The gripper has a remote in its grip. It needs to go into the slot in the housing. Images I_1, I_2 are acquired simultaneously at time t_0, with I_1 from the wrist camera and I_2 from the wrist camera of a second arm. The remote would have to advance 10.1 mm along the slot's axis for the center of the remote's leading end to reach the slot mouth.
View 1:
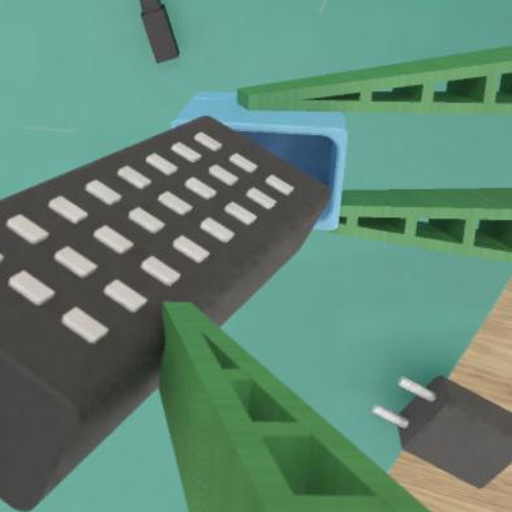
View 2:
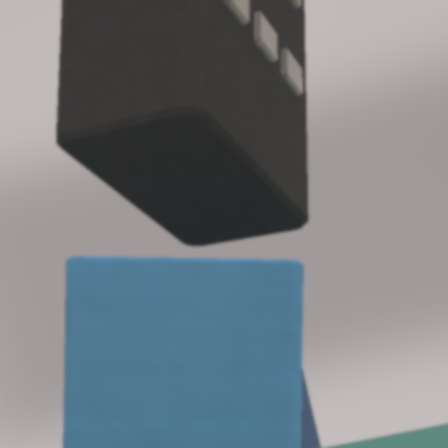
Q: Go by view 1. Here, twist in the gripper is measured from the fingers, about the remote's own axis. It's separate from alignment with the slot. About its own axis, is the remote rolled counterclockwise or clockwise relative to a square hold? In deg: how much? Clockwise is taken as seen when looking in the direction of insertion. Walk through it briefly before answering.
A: Across its tip, its midline runs from (186, 146) to (312, 223)
Square in the fingers, that would run from (179, 175) to (322, 193)
So it's rolled about 24° clockwise
So: 24 degrees clockwise

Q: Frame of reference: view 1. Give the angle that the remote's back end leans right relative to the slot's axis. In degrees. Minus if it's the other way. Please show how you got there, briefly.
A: Tip at (248, 184)
50 mm back along its center line: (158, 243)
If it were straight, that would be at (230, 247)
The difference has a component of 73.2 px left
At about 5.9 px/mm, that's 73.2 / 5.9 = 12.4 mm
Its back end leans asin(12.4 / 50) = 14° that way, so its tip points right
So: -14

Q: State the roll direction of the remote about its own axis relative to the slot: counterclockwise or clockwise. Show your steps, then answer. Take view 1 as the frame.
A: Across its tip, its midline runs from (186, 146) to (312, 223)
Matched to the slot, that would run from (179, 175) to (322, 193)
So it's rolled about 25° clockwise
So: clockwise

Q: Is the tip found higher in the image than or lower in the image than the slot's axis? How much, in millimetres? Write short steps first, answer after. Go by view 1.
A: Tip at (248, 184), slot at (253, 175)
Gap along the axis ≈ 10.1 mm
Pushed straight in, it lands at (251, 174)
Its miss has a component of 0.7 px up in the image
Scale that way ≈ 4.38 px/mm
Offset = 0.7 / 4.38 = 0.2 mm
So: 0.2 mm higher
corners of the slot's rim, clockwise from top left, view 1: (177, 127), (339, 136), (330, 223), (173, 211)
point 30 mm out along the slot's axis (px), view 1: (245, 206)
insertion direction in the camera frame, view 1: [0.25, -0.29, 0.92]
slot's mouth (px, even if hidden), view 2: (189, 278)
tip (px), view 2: (192, 189)
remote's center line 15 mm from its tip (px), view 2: (193, 70)
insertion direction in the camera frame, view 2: [-0.02, 1.00, 0.01]
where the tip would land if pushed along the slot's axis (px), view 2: (190, 278)

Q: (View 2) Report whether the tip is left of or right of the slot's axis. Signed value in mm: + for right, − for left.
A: +0.2
